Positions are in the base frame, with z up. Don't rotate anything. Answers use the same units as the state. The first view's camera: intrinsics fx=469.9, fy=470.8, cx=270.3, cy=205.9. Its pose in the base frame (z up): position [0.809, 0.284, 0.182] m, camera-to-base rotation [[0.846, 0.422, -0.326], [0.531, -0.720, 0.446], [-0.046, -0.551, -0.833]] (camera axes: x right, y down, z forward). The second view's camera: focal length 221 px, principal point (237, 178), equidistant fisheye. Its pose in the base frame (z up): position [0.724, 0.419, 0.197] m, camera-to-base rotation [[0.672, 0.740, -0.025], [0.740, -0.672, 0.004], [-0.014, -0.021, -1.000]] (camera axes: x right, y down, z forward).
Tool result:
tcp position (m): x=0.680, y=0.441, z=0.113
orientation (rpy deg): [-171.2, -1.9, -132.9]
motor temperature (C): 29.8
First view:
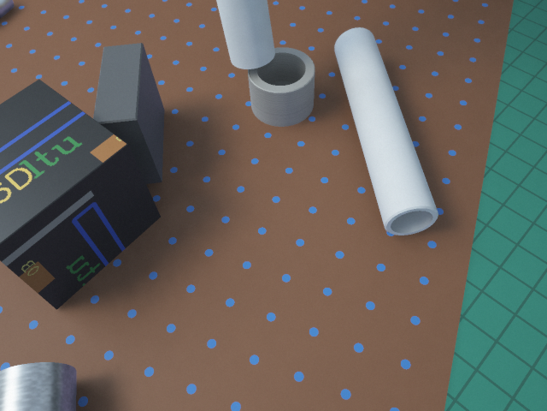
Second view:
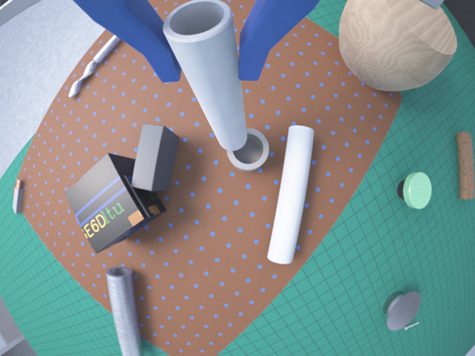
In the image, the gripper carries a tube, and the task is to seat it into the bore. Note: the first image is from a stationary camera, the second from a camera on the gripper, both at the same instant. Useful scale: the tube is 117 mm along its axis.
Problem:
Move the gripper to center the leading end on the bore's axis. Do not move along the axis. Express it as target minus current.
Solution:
x=0.015, y=0.003, z=0.000
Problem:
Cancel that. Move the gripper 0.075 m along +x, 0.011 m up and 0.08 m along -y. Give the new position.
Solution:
x=0.755, y=0.361, z=0.124
